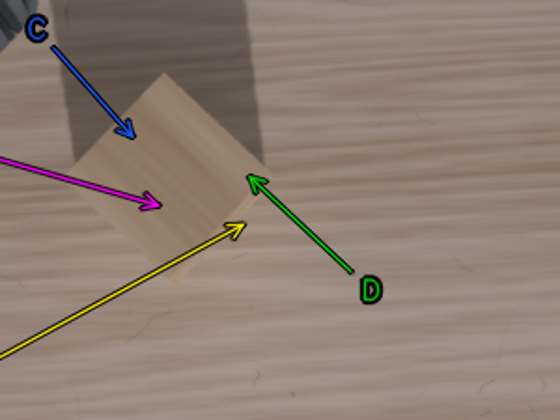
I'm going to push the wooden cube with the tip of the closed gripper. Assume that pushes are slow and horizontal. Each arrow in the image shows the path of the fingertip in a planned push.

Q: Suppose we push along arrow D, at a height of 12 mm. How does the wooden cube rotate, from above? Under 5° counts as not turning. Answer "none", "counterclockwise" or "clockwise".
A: counterclockwise
